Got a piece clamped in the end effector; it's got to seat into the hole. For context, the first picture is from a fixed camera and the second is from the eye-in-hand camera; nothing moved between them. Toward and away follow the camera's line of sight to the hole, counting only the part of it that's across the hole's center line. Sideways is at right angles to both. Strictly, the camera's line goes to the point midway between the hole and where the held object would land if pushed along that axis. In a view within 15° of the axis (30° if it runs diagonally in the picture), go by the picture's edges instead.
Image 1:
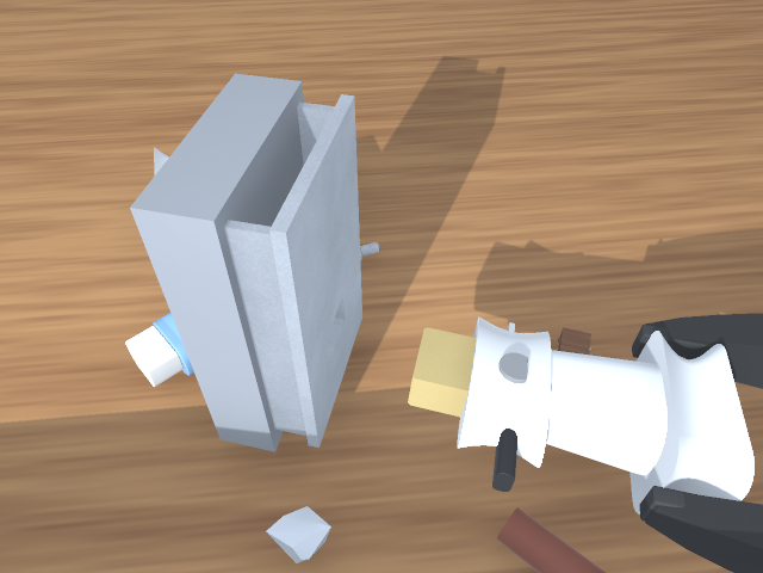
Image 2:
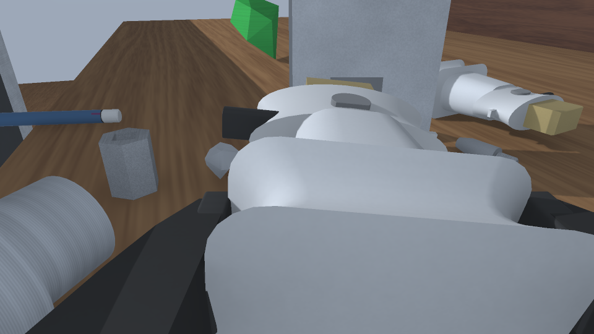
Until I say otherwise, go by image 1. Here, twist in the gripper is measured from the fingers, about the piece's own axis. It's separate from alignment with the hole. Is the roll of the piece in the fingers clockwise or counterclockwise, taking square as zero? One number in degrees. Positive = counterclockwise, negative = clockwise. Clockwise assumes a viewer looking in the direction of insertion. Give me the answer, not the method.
-6
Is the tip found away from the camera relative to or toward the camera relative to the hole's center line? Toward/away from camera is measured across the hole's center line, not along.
Toward
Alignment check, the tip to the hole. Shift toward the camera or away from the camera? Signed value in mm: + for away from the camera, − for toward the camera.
13.4
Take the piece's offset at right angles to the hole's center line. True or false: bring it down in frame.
False
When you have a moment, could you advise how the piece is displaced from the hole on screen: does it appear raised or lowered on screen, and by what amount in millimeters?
Lowered, 6.4 mm
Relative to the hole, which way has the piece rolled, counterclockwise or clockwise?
Clockwise
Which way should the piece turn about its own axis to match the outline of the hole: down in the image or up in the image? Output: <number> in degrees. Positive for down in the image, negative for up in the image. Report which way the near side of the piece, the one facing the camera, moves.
6
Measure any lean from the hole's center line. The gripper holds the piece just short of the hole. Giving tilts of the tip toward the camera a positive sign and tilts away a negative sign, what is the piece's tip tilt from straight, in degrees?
+3°
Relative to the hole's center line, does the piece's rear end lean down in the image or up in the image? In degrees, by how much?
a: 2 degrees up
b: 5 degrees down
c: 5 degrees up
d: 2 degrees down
d
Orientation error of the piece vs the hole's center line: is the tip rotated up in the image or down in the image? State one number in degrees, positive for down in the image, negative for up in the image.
-2
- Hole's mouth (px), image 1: [335, 331]
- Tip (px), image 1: [416, 364]
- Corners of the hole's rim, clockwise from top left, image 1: [343, 294], [345, 319], [327, 368], [324, 344]
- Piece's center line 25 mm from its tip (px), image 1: [487, 381]
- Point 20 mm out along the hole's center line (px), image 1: [386, 341]
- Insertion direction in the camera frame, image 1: [-0.97, -0.17, 0.17]
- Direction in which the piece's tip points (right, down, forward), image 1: [-0.97, -0.21, 0.12]
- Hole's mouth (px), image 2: [355, 92]
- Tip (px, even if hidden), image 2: [335, 97]
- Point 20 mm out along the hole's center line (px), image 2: [362, 105]
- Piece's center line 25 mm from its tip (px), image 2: [342, 122]
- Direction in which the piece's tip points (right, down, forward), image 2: [0.00, -0.50, 0.87]
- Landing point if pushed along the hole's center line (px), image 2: [328, 78]
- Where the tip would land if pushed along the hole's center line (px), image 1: [324, 347]
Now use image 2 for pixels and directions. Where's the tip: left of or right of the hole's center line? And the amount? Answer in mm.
8.5 mm left
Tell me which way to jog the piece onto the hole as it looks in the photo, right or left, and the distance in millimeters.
Right, 8.5 millimeters
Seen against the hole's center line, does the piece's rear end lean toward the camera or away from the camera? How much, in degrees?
3 degrees away
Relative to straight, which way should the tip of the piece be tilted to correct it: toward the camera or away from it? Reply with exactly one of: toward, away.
away
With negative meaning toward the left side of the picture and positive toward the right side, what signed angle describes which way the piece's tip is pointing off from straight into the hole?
+2°
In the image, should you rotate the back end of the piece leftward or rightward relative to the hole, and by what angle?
Rightward, 2°
